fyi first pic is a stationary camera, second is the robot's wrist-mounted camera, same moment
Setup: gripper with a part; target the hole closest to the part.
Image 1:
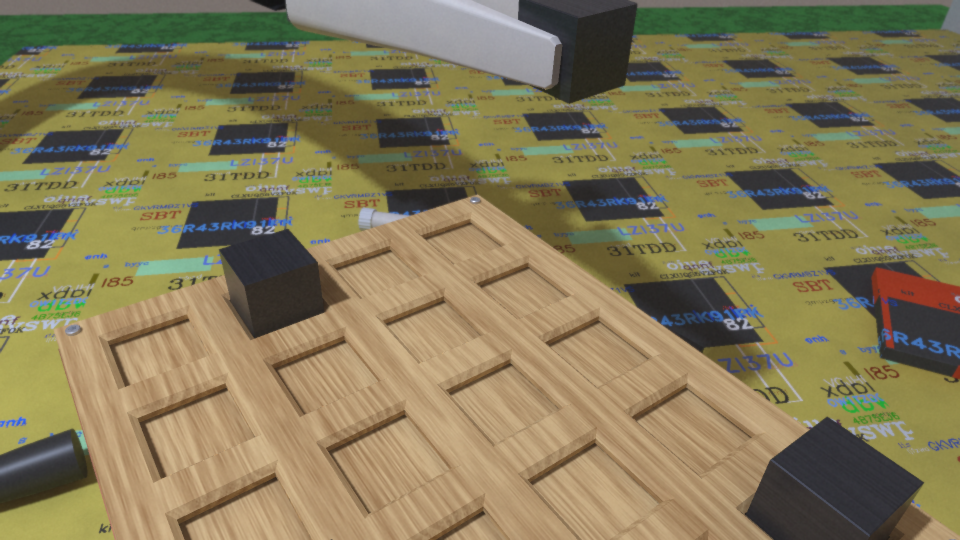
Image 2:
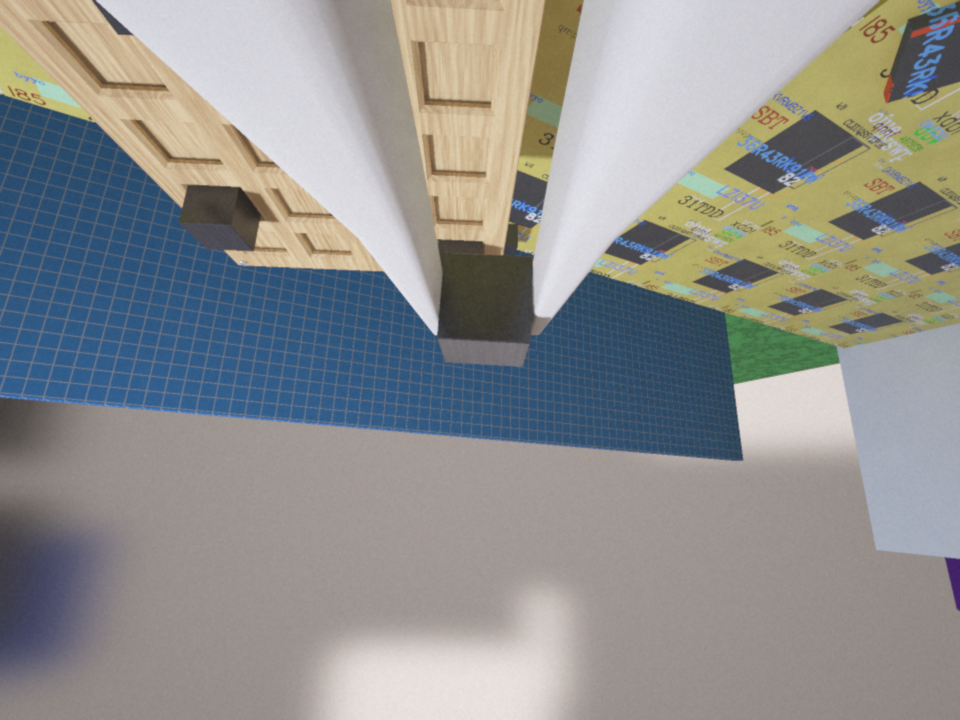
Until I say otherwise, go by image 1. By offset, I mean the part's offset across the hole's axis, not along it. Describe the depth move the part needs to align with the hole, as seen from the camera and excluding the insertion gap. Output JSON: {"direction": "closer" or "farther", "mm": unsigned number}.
{"direction": "closer", "mm": 10.3}
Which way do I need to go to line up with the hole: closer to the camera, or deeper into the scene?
Closer to the camera.
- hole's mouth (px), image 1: [523, 285]
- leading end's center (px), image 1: [569, 82]
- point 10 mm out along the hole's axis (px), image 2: [455, 103]
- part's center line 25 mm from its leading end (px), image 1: [577, 4]
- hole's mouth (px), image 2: [457, 81]
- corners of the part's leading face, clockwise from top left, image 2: [444, 251], [533, 256], [526, 292], [451, 288]
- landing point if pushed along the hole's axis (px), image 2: [494, 80]
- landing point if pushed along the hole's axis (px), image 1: [547, 272]
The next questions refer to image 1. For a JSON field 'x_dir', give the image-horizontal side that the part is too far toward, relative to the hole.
right
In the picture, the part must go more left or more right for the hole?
More left
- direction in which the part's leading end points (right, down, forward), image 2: [0.06, -0.96, 0.26]
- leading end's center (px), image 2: [488, 273]
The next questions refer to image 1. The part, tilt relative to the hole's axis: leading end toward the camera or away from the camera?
away
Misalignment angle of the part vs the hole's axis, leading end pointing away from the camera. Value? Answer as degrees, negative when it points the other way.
2
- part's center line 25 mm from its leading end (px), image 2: [483, 349]
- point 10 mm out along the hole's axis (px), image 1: [525, 263]
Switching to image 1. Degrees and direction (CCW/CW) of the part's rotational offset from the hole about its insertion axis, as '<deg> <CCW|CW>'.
3 CCW
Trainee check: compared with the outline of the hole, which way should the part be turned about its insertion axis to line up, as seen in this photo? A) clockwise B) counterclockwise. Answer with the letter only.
A
